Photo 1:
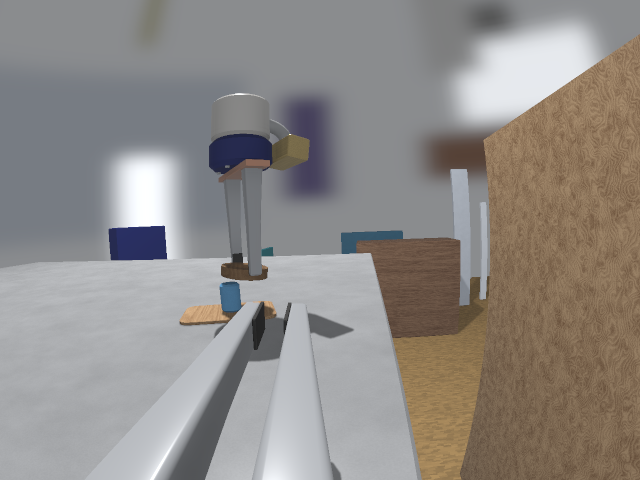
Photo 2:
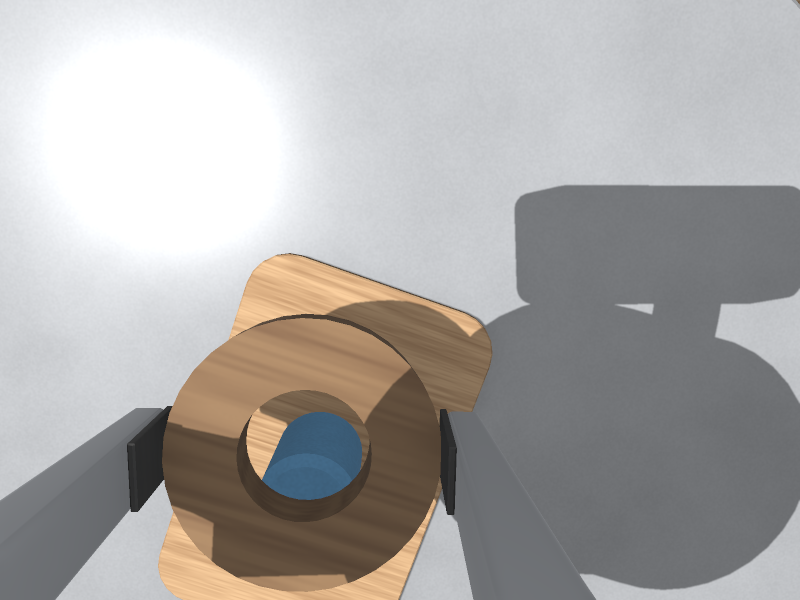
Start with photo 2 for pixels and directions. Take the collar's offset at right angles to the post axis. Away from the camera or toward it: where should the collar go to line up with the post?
Away from it

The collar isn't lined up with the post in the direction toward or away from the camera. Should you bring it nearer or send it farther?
Farther

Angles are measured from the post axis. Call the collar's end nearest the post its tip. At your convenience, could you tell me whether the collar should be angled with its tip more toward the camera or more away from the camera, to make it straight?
Toward

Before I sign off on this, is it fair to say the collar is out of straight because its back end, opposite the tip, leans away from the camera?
No

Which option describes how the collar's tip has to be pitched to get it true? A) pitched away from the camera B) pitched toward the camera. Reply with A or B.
B

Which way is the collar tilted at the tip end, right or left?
Left

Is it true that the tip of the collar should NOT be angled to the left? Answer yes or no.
yes

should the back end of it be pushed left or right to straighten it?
left
